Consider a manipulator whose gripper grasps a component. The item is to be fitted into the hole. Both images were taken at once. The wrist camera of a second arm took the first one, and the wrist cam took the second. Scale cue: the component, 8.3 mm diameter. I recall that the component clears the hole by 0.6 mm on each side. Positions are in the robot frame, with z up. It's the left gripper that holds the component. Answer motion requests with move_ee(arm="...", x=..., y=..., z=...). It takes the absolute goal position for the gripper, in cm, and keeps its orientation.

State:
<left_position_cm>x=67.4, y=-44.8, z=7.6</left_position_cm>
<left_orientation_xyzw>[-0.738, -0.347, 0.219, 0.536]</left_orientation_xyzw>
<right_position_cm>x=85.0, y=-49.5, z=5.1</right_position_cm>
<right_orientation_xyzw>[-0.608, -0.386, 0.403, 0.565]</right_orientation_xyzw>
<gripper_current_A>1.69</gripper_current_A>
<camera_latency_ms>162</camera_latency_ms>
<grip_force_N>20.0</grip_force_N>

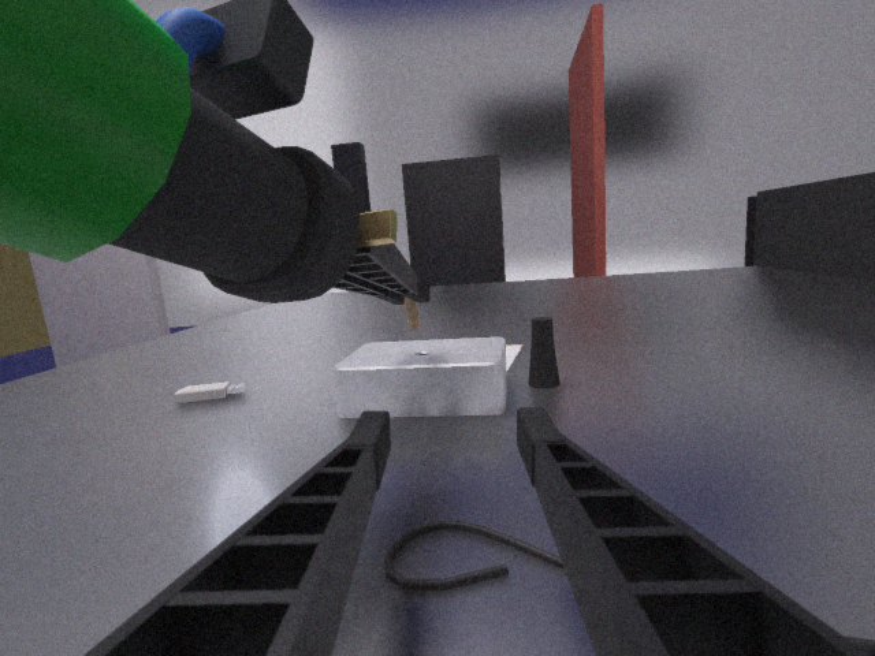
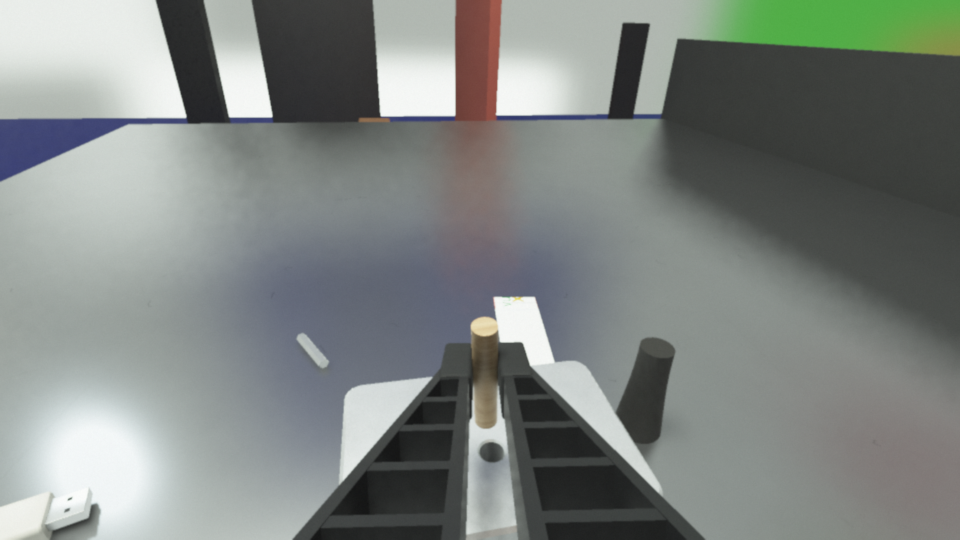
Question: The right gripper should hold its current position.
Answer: move_ee(arm="right", x=85.0, y=-49.5, z=5.1)
